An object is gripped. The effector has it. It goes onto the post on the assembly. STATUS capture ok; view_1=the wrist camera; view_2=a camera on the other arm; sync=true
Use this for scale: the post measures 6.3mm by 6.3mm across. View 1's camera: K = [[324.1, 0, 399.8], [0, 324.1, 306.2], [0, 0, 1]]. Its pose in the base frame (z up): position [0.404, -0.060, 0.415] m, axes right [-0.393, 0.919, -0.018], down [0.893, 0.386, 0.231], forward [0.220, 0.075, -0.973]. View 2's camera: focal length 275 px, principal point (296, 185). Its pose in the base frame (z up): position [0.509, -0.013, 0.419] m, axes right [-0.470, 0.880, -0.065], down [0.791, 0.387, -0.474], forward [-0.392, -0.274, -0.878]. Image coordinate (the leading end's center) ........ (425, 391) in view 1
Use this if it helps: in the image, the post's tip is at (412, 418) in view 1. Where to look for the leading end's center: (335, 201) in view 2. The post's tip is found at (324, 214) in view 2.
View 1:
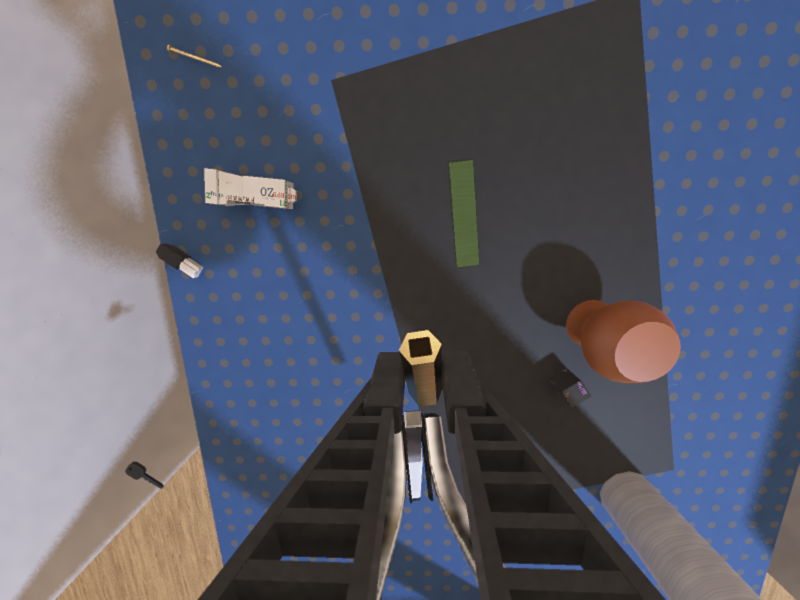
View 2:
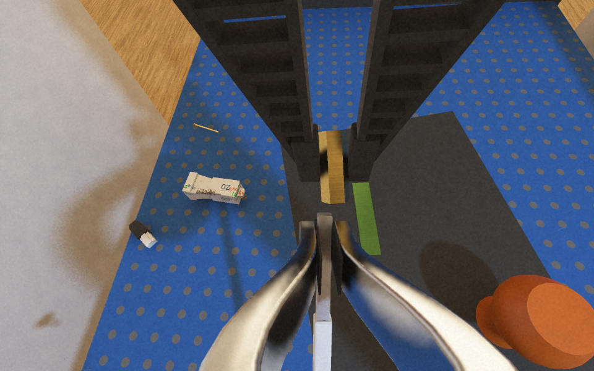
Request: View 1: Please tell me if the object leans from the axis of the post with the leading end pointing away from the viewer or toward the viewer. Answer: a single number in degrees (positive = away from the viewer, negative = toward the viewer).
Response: 1
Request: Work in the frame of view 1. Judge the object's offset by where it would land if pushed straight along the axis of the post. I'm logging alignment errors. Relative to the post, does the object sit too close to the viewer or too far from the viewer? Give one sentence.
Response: It sits too far from the viewer.
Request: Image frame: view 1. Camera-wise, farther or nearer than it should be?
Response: Farther
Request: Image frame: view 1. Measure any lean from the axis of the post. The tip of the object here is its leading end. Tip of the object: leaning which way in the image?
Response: Right
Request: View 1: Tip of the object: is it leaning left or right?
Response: Right.
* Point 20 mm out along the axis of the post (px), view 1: (412, 396)
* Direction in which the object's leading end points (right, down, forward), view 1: [0.11, 0.62, 0.78]
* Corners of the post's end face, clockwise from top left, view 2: (318, 212), (330, 212), (331, 215), (319, 215)
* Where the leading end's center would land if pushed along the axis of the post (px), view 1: (425, 395)
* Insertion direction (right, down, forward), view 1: [0.04, 0.63, 0.78]
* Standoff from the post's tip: 4 mm
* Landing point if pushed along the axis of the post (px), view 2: (335, 209)
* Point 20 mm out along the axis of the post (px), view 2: (325, 168)
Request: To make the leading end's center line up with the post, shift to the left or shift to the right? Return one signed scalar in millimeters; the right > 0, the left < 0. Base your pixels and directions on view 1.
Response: -5
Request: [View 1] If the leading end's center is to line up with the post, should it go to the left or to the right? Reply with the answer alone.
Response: Left
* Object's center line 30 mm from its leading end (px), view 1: (420, 350)
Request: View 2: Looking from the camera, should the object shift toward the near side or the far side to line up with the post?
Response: Near side
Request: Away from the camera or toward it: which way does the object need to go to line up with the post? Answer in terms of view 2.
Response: toward
